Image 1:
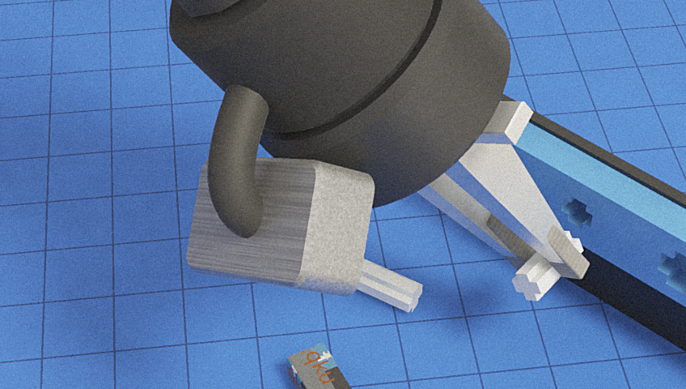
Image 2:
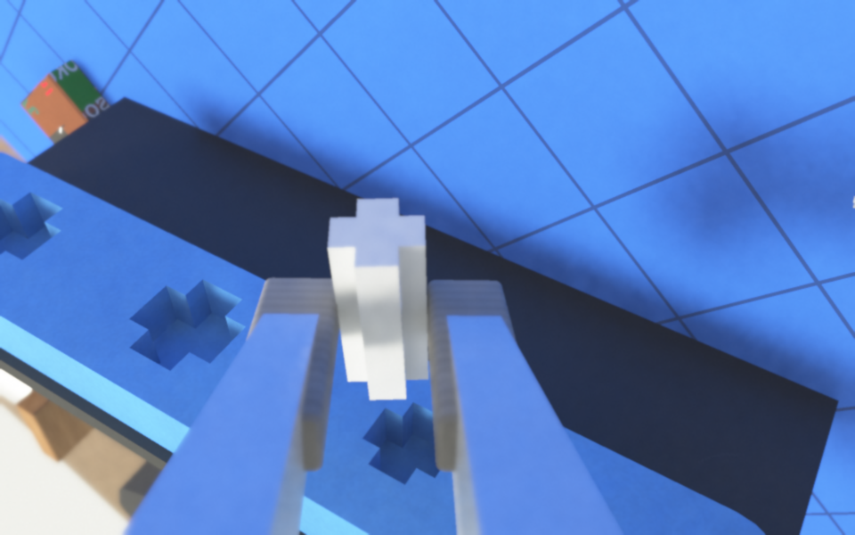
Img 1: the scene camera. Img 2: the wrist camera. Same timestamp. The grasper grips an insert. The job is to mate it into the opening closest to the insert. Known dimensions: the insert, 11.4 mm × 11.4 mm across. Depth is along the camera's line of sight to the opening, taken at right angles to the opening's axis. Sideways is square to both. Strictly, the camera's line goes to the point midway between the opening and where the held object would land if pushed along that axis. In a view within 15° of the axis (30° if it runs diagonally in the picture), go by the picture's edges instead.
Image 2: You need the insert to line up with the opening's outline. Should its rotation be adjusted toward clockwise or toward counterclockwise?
It should be adjusted toward clockwise.

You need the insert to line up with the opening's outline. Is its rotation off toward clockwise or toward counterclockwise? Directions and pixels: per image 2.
It's off toward counterclockwise.

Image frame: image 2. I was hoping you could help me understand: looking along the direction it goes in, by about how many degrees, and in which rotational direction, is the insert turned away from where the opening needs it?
32° counterclockwise

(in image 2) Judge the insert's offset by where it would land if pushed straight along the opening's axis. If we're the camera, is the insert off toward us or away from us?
away from us

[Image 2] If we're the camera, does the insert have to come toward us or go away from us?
toward us

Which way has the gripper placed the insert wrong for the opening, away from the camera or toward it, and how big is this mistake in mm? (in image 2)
Away from the camera, 5 mm.

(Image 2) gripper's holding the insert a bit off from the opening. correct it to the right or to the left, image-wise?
to the right

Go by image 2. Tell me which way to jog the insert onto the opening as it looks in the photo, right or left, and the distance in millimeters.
Right, 3 millimeters

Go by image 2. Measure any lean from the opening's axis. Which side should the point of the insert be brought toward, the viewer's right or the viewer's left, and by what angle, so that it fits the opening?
The viewer's left, 2°

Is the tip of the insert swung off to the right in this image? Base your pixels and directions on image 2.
Yes.
